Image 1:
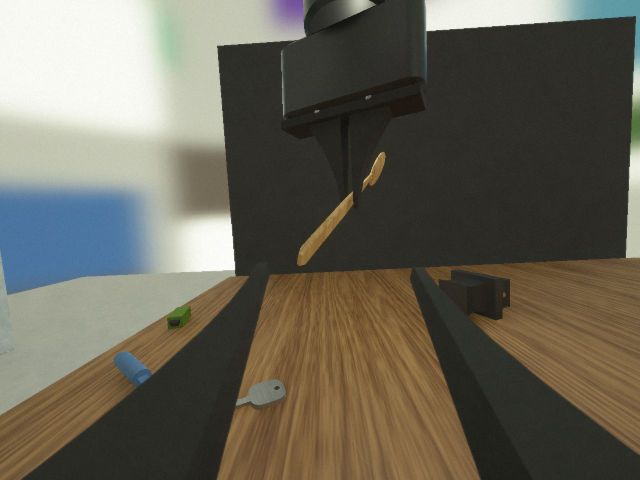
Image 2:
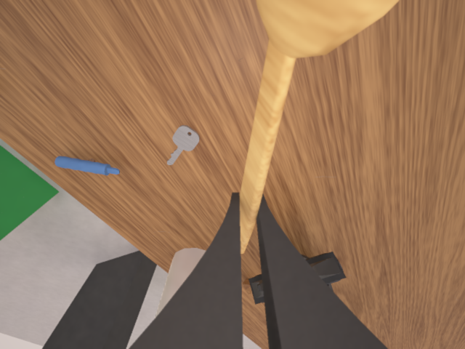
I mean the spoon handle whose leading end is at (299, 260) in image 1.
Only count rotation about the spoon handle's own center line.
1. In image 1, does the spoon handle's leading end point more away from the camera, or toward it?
toward

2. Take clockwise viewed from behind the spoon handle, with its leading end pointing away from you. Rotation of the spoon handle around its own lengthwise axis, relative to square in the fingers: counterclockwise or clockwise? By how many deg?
24° counterclockwise

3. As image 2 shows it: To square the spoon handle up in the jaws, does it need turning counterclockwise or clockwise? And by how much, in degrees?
24° clockwise

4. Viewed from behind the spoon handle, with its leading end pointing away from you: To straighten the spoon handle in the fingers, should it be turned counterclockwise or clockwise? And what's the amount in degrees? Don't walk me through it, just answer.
24° clockwise

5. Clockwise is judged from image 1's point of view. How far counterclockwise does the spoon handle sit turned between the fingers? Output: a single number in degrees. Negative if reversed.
-24
